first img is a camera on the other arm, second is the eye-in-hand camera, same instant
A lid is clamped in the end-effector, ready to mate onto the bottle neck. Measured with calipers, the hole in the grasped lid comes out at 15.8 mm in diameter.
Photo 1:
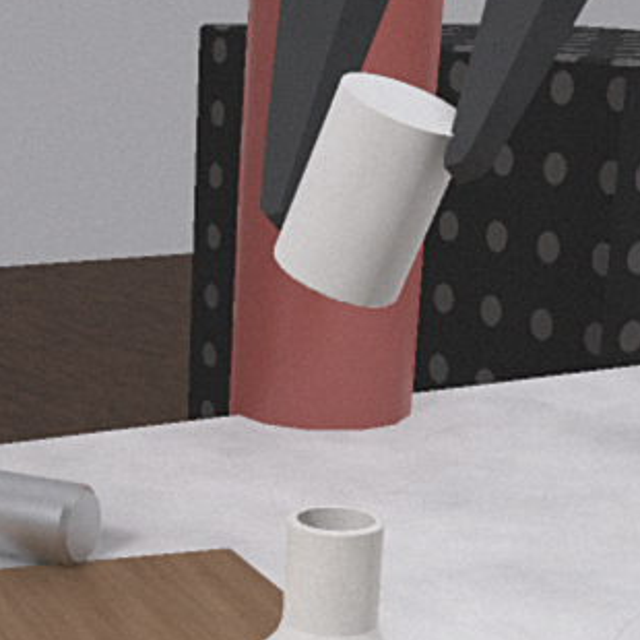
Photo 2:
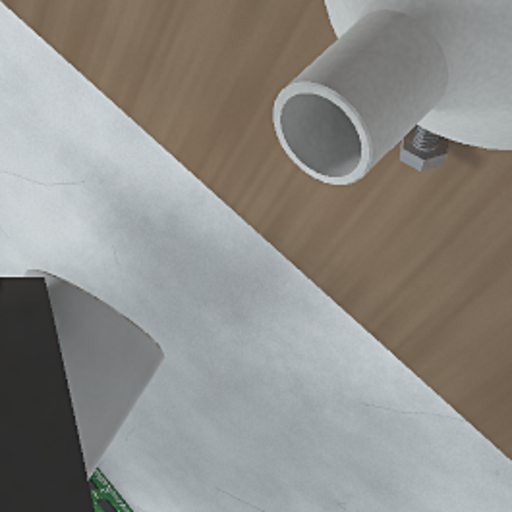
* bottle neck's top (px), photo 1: (336, 519)
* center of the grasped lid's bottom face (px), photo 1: (335, 274)
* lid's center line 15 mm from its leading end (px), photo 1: (373, 182)
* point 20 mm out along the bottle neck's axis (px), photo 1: (342, 393)
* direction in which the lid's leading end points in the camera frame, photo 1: [-0.32, 0.81, 0.49]
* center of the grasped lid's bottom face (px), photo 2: (95, 314)
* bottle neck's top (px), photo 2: (320, 136)
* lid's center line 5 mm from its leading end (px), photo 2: (73, 349)
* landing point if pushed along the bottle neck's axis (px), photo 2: (294, 128)
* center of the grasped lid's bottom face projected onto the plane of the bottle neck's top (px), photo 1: (322, 524)
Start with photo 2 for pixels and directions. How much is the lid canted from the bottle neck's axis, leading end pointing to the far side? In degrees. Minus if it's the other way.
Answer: -17
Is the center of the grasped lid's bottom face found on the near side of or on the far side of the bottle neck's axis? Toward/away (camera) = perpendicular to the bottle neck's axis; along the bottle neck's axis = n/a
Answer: far side
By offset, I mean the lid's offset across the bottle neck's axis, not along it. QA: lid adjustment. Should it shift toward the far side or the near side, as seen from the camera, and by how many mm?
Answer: Near side, 2.6 mm
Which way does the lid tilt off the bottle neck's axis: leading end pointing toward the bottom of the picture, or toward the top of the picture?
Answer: up
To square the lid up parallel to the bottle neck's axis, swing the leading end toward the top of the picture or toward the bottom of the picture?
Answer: down
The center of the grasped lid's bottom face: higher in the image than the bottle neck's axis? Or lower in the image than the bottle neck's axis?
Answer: higher
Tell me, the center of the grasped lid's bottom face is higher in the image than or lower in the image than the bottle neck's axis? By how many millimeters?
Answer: 2.9 mm higher
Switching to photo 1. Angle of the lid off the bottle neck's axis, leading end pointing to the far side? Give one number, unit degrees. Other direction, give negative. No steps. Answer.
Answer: 12
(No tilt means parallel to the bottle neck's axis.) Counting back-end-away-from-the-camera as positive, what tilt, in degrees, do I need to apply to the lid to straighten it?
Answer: 12 degrees
